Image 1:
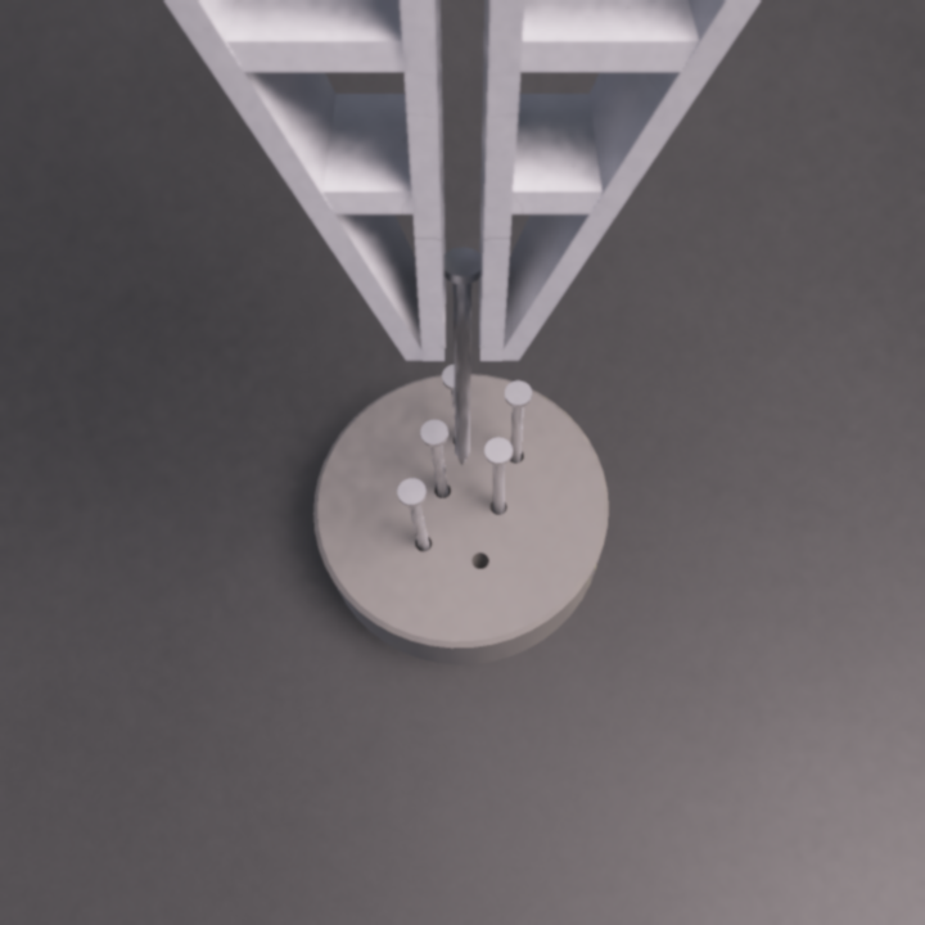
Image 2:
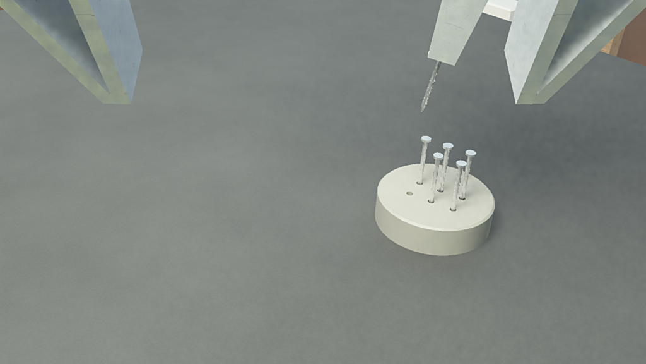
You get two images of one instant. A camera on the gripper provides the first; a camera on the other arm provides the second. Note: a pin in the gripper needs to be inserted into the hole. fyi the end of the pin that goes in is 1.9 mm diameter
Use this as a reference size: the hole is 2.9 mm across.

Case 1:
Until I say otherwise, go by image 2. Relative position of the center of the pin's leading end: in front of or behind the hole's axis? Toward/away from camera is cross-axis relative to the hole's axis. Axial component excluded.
Behind
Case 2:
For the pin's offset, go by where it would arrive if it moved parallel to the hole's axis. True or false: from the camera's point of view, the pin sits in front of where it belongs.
False
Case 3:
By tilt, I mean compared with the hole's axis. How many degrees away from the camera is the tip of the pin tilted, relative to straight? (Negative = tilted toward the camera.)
3°
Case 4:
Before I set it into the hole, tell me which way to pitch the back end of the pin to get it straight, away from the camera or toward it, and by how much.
Away from the camera by 3°
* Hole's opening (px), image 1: (480, 560)
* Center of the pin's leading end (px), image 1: (462, 464)
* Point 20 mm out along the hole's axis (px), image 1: (478, 517)
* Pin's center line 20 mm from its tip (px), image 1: (462, 360)
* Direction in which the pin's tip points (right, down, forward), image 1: [0.00, 0.57, 0.82]
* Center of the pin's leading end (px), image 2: (421, 111)
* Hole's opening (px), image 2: (409, 193)
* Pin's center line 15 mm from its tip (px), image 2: (433, 79)
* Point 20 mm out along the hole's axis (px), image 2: (415, 153)
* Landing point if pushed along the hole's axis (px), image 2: (410, 191)
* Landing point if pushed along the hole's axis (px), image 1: (470, 560)
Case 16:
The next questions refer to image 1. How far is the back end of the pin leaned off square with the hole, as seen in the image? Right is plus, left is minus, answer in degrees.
3°
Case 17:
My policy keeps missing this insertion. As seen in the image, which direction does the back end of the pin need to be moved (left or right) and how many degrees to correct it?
Left, 3 degrees
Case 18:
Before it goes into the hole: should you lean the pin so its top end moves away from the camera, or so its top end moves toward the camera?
toward
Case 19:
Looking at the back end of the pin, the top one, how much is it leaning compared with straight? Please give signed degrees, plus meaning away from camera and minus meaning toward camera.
+10°
